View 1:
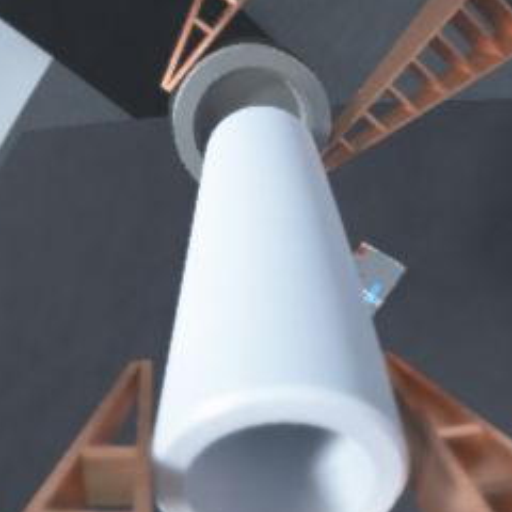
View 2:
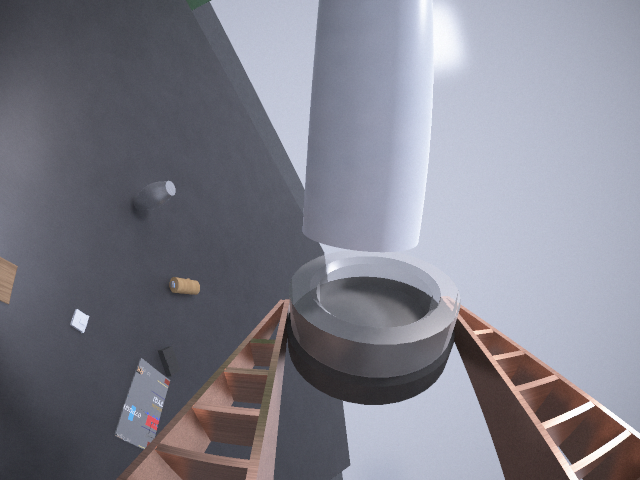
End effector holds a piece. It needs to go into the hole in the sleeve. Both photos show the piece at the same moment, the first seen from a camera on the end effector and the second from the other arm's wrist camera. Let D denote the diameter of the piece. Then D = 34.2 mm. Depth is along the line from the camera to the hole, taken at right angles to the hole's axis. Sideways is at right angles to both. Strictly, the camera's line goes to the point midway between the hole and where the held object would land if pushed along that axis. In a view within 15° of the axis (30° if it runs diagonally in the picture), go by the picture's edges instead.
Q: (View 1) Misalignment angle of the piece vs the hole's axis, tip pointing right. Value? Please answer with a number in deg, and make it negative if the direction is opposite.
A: 8.1

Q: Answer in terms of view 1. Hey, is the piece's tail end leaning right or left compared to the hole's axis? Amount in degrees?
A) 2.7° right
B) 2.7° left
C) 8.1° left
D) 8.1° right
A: C

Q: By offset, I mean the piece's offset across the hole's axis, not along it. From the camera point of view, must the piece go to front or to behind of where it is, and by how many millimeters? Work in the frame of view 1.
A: To front, 6.4 mm

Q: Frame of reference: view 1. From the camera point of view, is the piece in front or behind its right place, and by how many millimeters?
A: Behind, 6.4 mm

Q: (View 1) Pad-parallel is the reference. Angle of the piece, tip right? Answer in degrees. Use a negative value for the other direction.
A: 7.5

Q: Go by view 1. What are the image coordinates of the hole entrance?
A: [254, 126]

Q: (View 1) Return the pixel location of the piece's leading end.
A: [261, 160]

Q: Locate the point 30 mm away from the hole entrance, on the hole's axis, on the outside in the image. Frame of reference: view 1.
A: [269, 150]

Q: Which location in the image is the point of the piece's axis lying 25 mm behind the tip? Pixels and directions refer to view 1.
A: [264, 190]

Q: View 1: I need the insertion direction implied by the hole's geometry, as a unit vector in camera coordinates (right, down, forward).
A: [-0.02, -0.39, 0.92]

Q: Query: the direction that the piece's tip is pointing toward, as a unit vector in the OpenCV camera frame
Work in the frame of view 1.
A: [0.11, -0.44, 0.89]

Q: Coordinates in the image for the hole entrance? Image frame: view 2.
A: [376, 285]

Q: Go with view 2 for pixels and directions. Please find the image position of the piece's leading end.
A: [360, 234]

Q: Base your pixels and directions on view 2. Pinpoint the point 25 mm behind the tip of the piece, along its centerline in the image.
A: [368, 148]

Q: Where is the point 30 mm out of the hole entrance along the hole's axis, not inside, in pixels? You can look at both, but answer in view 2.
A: [384, 186]

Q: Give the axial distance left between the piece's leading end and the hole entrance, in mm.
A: 14.4

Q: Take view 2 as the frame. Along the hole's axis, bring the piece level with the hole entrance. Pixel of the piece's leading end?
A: [357, 276]

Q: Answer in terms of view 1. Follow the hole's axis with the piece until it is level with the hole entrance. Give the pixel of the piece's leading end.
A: [254, 148]

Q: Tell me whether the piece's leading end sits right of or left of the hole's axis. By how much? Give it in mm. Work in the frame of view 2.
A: 5.8 mm left

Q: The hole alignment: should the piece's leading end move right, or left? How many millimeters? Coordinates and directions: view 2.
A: 5.8 mm right
